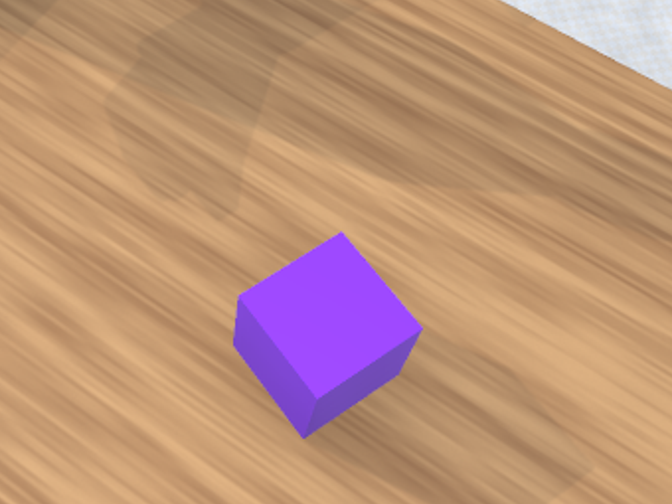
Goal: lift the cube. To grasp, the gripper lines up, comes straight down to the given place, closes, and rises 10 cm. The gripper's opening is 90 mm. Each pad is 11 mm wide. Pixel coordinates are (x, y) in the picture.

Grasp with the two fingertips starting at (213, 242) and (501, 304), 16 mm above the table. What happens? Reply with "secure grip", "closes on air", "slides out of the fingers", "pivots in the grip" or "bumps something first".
slides out of the fingers
